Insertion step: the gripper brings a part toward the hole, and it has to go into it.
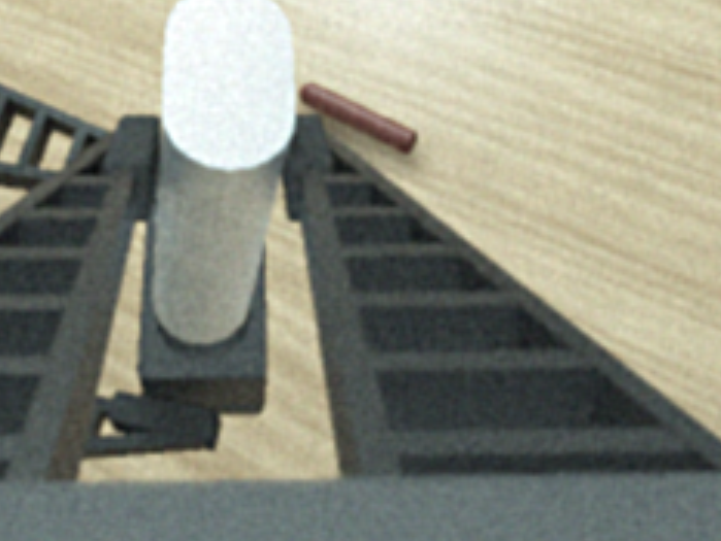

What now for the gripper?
Tilt the part's rear end 5° to the left, pivoting on its tip. Move the part 0.80 cm further from the camera. Then guide it straight in.
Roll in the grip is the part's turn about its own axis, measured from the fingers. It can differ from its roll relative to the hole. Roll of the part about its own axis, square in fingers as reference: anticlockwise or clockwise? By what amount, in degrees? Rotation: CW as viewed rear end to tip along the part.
0°
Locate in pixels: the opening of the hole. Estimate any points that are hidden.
(204,284)
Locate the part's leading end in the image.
(202,263)
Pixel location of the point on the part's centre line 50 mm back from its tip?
(221,128)
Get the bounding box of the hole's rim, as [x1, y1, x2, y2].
[156, 216, 250, 359]
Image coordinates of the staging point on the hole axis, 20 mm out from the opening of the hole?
(202,245)
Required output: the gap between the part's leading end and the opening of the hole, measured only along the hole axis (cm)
2.91 cm
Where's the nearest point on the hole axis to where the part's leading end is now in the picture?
(200,225)
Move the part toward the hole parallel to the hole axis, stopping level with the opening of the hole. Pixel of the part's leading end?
(205,320)
